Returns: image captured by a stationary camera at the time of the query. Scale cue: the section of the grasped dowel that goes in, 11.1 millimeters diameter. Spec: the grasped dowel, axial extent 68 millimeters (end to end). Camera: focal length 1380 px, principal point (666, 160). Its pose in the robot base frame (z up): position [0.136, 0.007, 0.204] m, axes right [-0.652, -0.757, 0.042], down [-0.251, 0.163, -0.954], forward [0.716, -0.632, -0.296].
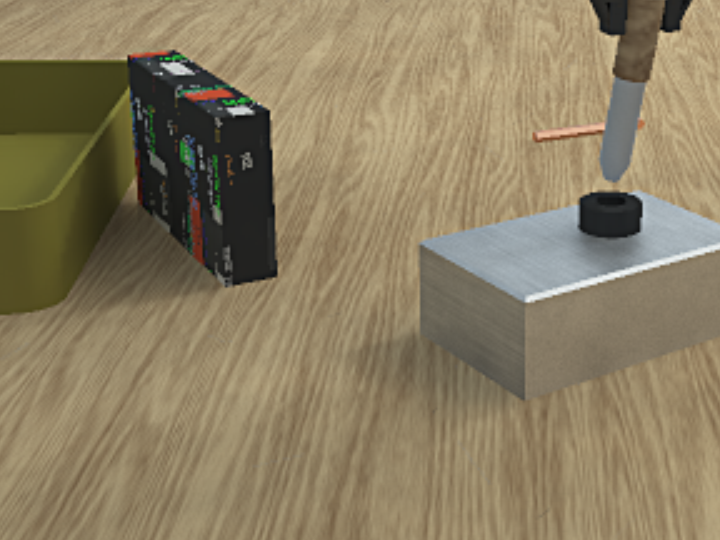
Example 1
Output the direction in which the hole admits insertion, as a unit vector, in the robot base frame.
[0.00, 0.00, -1.00]
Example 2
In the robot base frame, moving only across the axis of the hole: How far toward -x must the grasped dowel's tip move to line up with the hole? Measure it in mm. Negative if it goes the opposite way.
0
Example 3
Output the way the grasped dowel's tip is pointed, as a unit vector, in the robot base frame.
[0.13, 0.09, -0.99]
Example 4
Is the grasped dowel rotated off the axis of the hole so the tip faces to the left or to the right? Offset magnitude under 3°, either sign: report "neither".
left
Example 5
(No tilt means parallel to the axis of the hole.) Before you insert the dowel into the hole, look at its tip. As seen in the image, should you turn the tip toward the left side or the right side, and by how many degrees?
The right side, 9 degrees
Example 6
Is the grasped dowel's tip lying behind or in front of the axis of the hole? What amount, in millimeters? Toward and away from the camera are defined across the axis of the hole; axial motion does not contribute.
Can't tell exactly from this view: somewhere between 10 mm in front and 2 mm behind. I'd look again from closer, or from another side.
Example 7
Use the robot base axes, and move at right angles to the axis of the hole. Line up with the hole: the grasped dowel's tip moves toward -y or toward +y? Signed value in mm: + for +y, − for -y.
0
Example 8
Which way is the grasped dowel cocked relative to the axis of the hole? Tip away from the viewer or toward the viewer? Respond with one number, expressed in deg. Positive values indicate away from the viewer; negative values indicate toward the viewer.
2
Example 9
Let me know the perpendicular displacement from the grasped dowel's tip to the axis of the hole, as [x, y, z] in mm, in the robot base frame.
[0.0, -0.1, 0.0]
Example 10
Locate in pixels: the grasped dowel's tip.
(611, 178)
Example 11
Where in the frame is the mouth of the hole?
(610, 200)
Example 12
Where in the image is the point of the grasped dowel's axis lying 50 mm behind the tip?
(637, 43)
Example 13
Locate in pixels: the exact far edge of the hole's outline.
(610, 195)
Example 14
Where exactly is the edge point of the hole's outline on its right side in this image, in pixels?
(626, 201)
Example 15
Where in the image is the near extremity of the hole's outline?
(610, 206)
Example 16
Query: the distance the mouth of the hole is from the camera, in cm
48.9 cm
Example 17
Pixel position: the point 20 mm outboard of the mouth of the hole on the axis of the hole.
(612, 146)
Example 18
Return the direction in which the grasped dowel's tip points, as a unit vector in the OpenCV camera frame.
[-0.19, 0.93, 0.33]
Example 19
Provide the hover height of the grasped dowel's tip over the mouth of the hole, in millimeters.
8 mm
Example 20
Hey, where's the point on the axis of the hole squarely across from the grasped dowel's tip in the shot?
(611, 178)
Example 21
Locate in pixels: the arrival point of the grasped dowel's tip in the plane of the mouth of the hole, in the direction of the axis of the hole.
(610, 200)
